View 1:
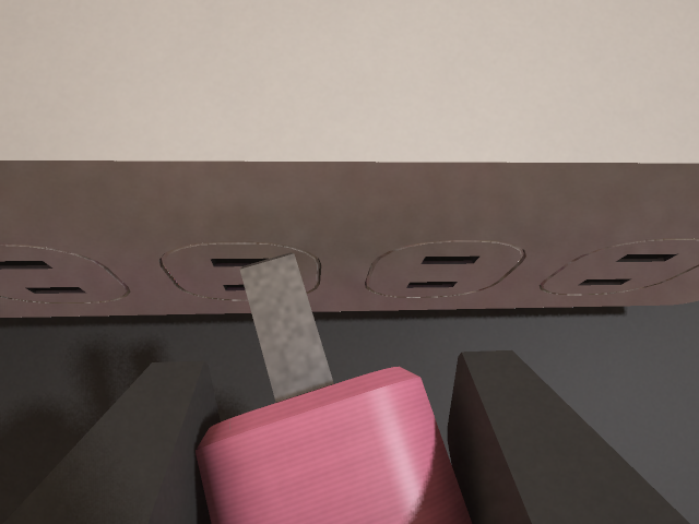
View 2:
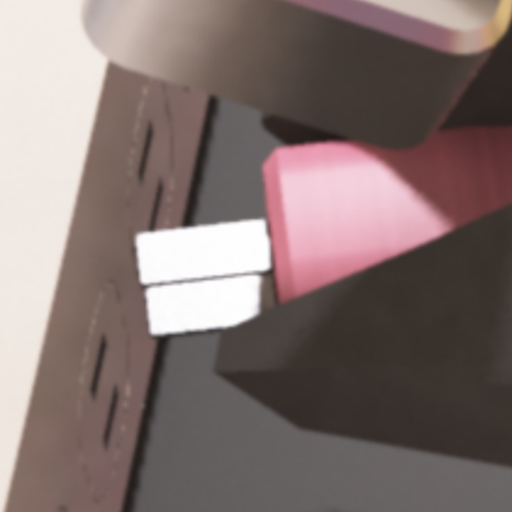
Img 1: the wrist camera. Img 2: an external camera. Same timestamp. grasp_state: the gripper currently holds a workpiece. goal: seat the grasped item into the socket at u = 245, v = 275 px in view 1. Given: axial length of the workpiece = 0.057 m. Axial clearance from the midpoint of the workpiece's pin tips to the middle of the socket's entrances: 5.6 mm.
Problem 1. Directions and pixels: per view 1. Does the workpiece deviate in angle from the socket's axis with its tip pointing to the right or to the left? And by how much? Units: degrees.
left, 15.6°
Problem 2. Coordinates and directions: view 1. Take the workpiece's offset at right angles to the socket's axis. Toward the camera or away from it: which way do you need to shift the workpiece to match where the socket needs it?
Away
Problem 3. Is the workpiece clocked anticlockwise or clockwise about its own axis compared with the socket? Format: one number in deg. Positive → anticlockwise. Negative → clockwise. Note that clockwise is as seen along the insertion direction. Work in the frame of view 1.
+3.1
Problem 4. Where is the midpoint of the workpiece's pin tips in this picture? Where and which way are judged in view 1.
(273, 275)
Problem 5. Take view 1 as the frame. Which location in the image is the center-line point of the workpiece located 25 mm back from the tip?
(332, 480)
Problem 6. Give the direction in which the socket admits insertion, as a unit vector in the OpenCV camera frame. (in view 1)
[-0.04, -0.94, 0.33]
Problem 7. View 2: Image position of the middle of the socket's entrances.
(104, 392)
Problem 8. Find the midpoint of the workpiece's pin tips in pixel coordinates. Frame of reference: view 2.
(142, 288)
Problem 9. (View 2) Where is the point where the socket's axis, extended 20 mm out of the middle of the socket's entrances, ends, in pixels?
(264, 411)
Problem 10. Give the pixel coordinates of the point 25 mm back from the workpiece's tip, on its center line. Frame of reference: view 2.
(351, 264)
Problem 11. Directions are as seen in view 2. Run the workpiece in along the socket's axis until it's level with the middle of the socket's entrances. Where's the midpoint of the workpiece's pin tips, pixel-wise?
(96, 283)
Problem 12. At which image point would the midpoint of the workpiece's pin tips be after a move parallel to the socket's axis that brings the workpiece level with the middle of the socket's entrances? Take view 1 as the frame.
(273, 234)
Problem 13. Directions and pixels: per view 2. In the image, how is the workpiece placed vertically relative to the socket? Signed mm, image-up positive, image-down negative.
+13.0 mm
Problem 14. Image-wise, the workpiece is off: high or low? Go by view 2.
High
